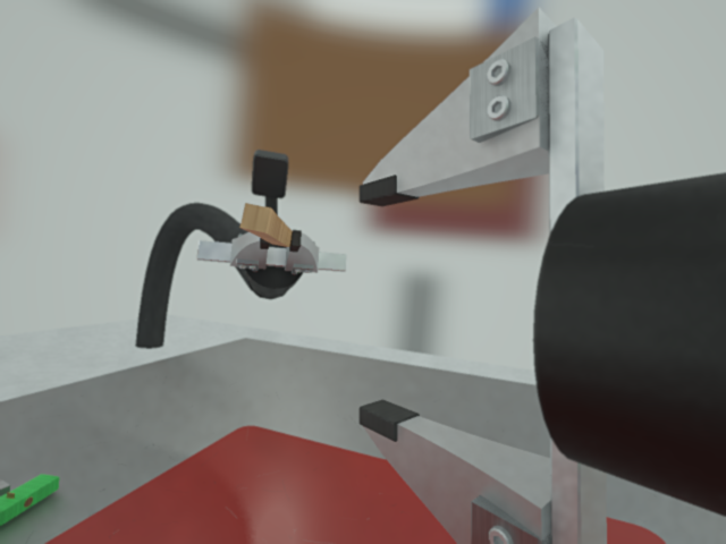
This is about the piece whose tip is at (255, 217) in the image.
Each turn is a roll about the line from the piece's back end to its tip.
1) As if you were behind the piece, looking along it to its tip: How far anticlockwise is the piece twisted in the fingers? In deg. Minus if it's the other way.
7

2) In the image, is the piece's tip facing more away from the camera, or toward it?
toward

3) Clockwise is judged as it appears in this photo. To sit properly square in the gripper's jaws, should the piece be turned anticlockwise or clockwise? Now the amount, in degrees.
7° anticlockwise
